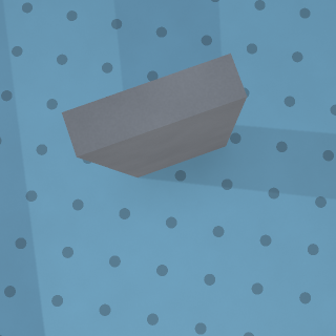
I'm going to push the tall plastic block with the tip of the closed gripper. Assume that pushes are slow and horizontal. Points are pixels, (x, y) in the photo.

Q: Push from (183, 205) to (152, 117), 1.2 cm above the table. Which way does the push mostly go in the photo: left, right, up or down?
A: up

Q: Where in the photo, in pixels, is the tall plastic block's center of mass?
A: (169, 134)

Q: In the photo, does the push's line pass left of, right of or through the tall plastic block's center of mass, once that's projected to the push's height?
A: Left of it

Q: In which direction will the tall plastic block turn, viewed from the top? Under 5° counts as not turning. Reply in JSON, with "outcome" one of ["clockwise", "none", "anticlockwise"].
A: {"outcome": "clockwise"}
